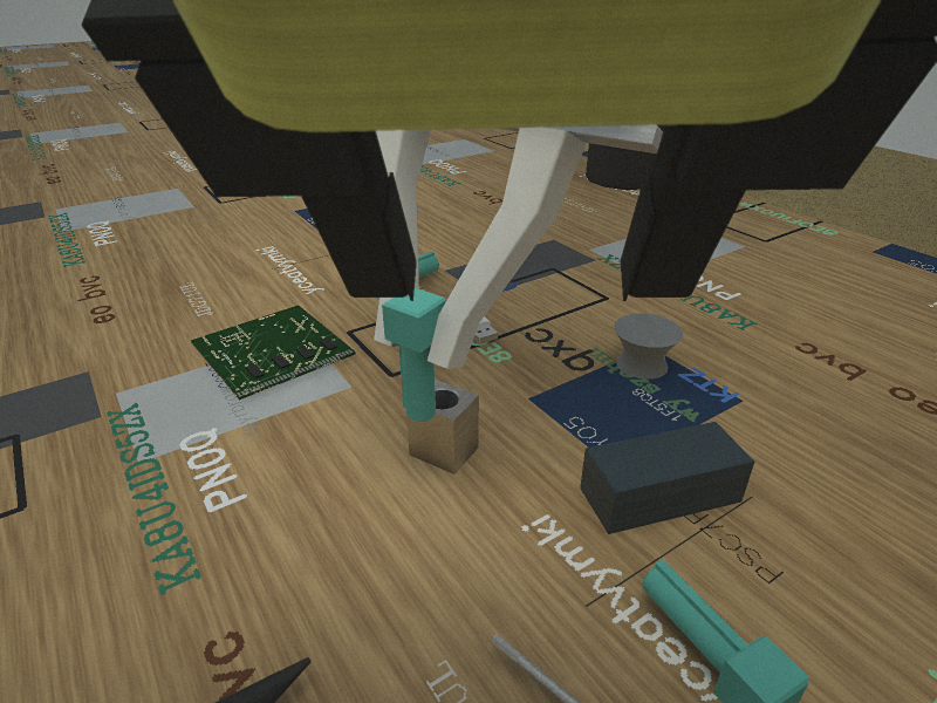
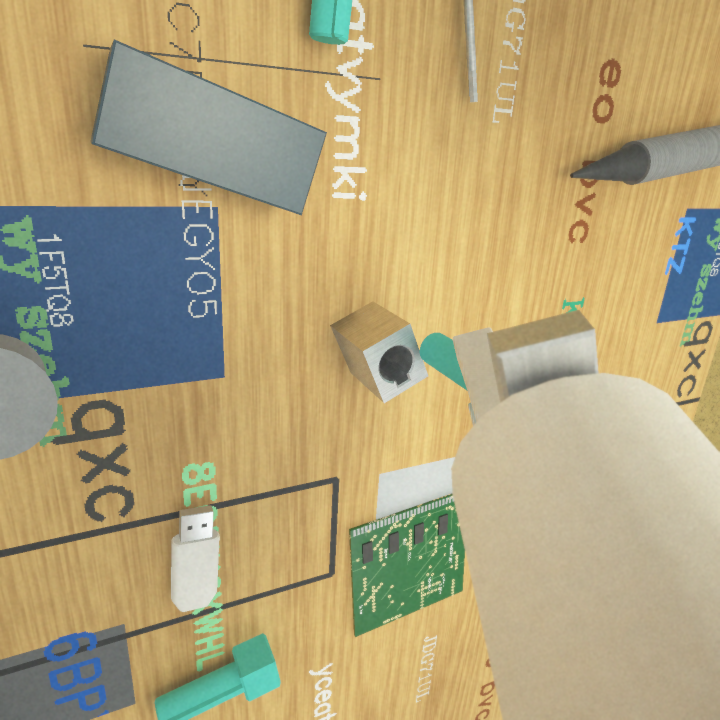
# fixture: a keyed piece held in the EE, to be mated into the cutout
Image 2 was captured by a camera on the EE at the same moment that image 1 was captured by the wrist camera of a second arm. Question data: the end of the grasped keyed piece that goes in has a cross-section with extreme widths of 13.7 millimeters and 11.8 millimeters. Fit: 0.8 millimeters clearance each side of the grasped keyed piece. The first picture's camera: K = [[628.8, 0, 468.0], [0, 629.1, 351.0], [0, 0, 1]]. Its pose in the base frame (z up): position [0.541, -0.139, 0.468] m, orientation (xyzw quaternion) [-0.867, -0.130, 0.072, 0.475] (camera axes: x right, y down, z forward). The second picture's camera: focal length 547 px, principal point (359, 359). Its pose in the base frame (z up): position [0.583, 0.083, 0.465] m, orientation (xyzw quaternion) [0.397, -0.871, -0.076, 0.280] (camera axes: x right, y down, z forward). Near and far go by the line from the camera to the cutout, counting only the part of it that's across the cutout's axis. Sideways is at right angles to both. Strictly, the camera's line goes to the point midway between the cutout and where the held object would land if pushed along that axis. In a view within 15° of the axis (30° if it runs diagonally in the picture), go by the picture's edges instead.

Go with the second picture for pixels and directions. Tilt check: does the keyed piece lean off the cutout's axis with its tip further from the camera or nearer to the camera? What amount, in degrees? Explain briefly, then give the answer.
If it were straight, the keyed piece would be seen about 39° from end-on
It's seen about 39° from end-on
Its tail end leans 39 - 39 = 0°
Answer: 0 degrees
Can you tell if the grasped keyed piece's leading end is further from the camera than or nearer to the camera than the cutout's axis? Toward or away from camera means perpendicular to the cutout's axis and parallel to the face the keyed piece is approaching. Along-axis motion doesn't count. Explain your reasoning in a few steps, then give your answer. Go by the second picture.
The second picture: tip at (432, 347), cutout at (396, 364)
The first picture: tip at (421, 413), cutout at (442, 398)
Let g be the gap along the axis, d the offset away from the second picture's camera, and s the offset downward in the second picture
s ≈ -12.1 mm
In the second picture it looks 6.5 mm out along the axis: 0.6 g + 0.8 d + 0.04 s = 6.5
In the first picture it looks -5.8 mm out along the axis: 0.8 g + 0.05 d + 0.6 s = -5.8
Solving: g = 1.3 mm, d = 7.7 mm
Answer: Further
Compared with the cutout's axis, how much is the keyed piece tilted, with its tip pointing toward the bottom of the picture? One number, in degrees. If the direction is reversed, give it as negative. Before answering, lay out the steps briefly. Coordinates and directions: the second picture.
Tip at (432, 347)
10 mm back along its center line: (448, 357)
If it were straight, that would be at (448, 357)
The difference has a component of 0.0 px toward the bottom of the picture
At about 2.93 px/mm, that's 0.0 / 2.93 = 0.0 mm
Its tail end leans asin(0.0 / 10) = 0° that way
Answer: 0
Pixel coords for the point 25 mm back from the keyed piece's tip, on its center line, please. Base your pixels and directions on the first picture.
(418, 361)
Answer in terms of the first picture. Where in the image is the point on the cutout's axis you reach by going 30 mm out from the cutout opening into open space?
(440, 336)
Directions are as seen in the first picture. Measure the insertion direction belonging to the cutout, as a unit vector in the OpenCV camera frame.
[0.00, 0.84, 0.54]
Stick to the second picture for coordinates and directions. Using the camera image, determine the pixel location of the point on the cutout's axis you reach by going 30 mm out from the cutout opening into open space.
(444, 399)
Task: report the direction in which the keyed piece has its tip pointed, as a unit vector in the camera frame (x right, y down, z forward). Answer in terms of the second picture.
[-0.43, -0.36, 0.83]
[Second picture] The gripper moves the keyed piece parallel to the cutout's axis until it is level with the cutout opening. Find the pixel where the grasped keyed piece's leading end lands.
(430, 346)
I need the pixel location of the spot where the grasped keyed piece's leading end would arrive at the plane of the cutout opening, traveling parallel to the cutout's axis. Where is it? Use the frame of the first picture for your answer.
(421, 416)
